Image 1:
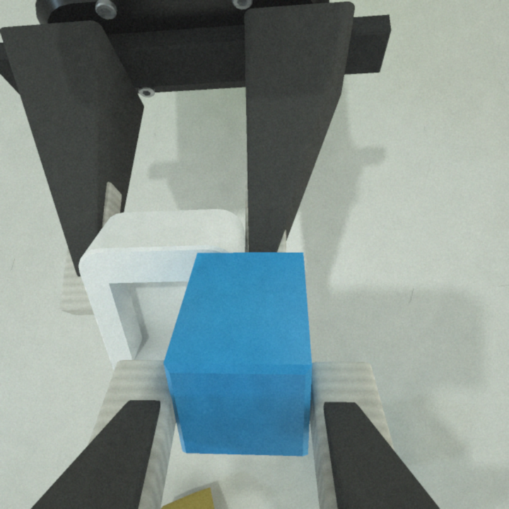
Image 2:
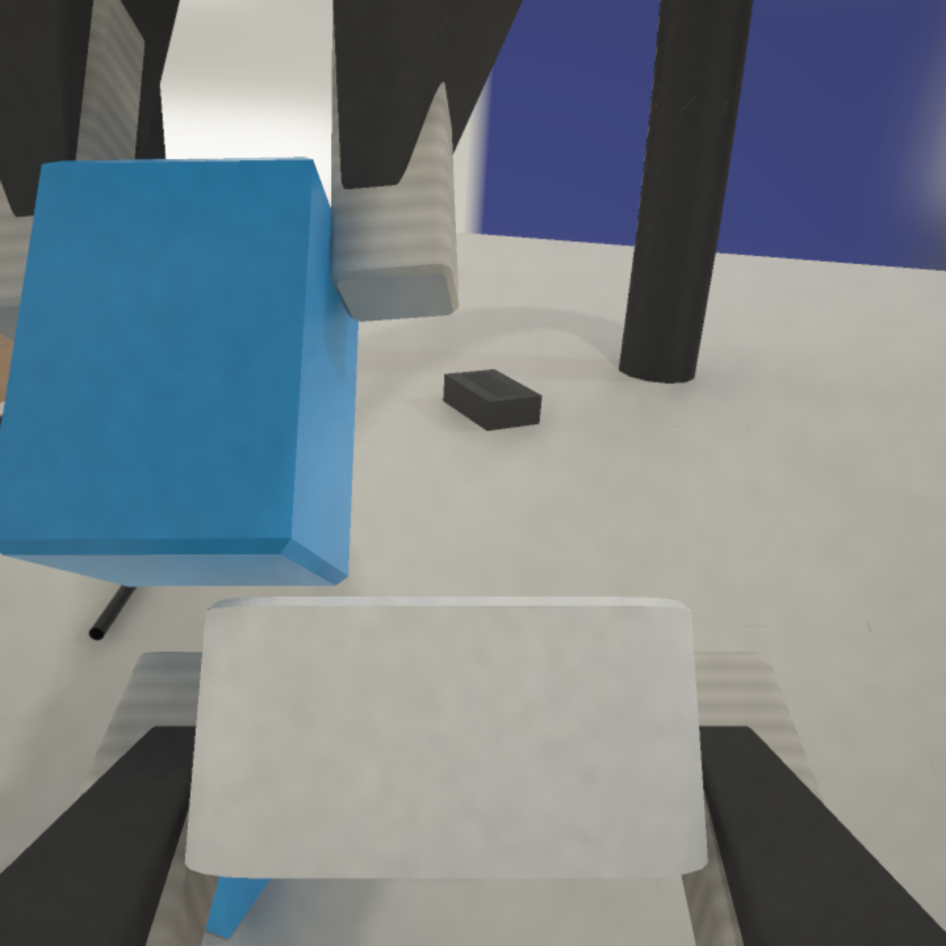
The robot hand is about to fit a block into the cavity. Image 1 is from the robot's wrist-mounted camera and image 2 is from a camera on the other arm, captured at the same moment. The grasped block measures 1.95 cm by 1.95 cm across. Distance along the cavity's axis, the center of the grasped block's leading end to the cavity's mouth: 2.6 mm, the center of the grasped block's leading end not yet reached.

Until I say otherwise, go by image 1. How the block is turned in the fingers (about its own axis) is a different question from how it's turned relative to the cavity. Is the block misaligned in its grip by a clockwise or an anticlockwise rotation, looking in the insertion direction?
Anticlockwise

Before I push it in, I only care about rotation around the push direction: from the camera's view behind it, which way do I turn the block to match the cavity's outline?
Counterclockwise

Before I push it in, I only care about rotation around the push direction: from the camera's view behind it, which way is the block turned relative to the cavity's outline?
Clockwise

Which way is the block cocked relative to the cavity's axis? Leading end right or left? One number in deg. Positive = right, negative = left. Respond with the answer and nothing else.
0

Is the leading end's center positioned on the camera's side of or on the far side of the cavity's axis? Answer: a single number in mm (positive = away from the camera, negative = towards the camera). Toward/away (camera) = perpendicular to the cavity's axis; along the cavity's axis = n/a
-15.2

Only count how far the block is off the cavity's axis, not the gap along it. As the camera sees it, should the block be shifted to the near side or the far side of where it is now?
the far side
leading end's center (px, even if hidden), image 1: (252, 291)
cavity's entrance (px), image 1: (173, 324)
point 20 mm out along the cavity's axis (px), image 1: (149, 400)
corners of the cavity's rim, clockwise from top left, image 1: (108, 283), (219, 280), (230, 361), (133, 362)
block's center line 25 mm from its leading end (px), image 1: (242, 395)
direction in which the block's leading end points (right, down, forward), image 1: [0.05, -0.54, 0.84]
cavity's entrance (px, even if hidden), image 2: (445, 618)
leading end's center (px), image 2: (192, 572)
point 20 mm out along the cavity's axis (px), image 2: (447, 397)
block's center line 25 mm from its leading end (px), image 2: (219, 266)
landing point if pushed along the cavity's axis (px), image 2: (189, 608)
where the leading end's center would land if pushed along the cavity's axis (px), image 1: (253, 283)
